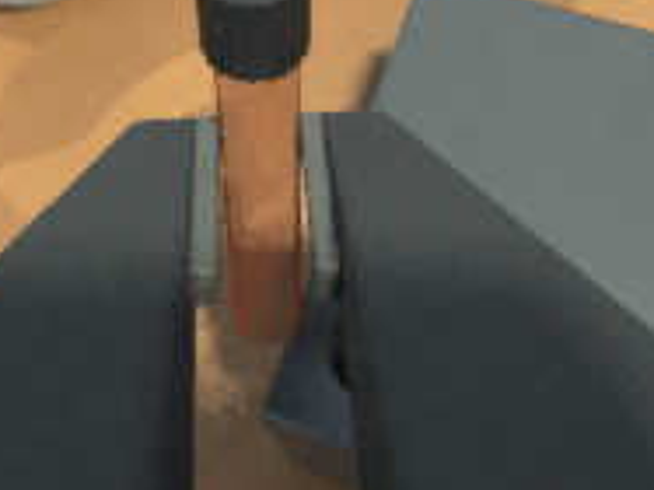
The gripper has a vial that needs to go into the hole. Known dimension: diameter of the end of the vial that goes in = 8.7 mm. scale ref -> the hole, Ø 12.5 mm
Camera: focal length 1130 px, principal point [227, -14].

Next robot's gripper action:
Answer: Tilt the vial's upper end 6° left and 15° toward the bottom of the picture, pivoting on its lower end. Shift the vial 14 mm right and 4 mm toward the bottom of the picture. Then push it straight in.

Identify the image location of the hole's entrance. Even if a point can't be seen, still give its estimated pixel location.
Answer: [375, 350]

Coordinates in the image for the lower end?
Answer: [268, 318]

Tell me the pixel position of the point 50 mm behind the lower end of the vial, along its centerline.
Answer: [256, 66]

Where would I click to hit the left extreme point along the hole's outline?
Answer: [327, 352]

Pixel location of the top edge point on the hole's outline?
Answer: [372, 302]

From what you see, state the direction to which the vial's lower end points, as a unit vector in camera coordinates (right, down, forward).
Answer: [0.05, 0.71, 0.70]

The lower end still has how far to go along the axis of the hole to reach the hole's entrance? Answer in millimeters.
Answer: Can't tell exactly from nearly end-on: roughly 0 to 16 mm. A look from the side would help.

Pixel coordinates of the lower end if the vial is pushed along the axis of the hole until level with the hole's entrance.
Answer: [271, 325]
